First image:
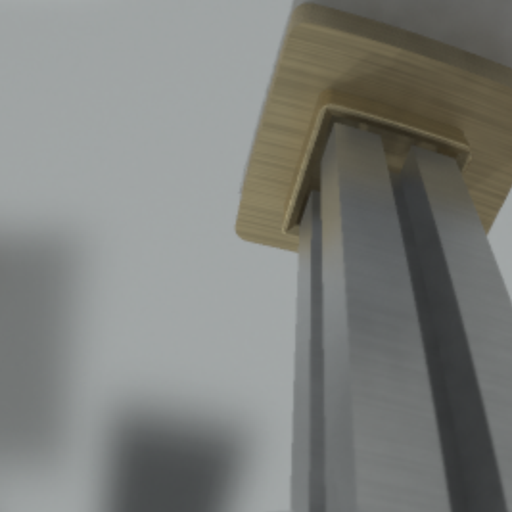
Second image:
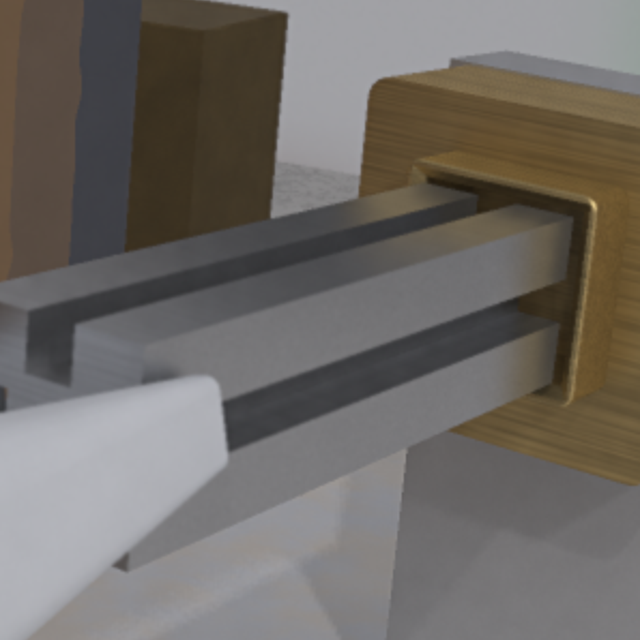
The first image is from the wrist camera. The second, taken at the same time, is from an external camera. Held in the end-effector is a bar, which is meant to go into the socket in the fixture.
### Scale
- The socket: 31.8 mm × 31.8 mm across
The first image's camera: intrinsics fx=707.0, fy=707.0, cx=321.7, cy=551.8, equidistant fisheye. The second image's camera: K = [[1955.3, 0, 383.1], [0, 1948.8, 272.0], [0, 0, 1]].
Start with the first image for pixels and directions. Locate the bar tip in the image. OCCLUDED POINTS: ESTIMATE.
(375, 192)

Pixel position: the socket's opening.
(375, 191)

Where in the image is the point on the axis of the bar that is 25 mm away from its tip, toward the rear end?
(383, 240)

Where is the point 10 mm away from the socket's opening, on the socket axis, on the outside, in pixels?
(378, 209)

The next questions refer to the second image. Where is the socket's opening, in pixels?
(487, 282)

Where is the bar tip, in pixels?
(487, 281)

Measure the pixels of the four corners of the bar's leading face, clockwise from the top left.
(424, 182), (573, 217), (551, 383), (406, 342)

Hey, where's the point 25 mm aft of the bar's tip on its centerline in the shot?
(413, 306)

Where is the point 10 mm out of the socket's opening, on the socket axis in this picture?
(459, 291)

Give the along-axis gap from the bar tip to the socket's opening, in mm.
0

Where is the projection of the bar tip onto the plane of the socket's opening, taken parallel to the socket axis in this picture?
(487, 281)

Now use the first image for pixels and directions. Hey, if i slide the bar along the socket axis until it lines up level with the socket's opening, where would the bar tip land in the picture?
(375, 191)

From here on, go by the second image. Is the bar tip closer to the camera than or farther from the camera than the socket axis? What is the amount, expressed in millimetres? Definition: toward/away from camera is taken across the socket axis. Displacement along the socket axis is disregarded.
0 mm

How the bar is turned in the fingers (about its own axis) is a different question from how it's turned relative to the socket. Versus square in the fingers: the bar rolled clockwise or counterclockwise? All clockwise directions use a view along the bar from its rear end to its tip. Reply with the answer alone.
Clockwise

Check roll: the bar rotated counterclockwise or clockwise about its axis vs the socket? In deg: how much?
0.0°
